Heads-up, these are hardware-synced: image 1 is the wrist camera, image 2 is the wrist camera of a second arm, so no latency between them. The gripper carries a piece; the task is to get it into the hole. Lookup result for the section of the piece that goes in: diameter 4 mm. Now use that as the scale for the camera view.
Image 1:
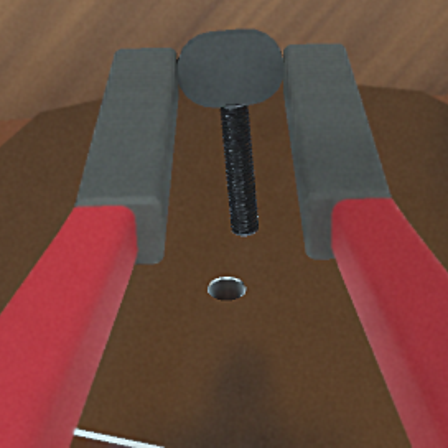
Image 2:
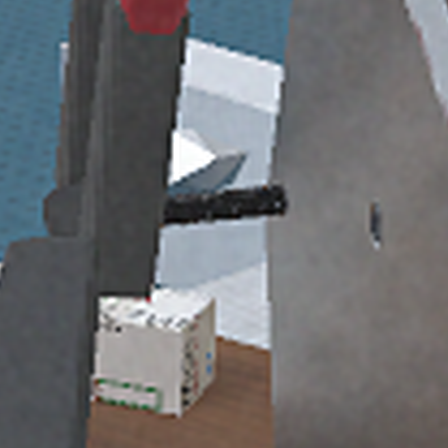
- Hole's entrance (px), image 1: (226, 288)
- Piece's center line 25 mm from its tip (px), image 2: (79, 220)
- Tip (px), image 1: (245, 229)
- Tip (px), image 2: (283, 199)
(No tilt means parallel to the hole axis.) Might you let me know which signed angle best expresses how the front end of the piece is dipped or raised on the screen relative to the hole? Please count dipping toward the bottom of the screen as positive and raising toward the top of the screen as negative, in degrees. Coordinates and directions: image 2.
-4°
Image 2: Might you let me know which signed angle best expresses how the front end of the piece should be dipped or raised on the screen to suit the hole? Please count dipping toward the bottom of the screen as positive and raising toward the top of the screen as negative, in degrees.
+4°
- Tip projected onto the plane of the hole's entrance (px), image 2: (373, 196)
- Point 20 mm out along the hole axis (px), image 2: (214, 229)
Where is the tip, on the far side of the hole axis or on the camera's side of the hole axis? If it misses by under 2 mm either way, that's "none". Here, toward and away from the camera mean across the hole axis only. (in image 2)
none
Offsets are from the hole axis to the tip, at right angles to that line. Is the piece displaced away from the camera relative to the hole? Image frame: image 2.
Yes
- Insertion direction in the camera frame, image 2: [0.98, -0.05, 0.20]
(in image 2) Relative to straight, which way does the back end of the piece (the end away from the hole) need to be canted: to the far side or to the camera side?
Far side
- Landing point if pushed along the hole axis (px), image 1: (244, 298)
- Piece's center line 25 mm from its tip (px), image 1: (229, 59)
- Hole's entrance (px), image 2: (376, 224)
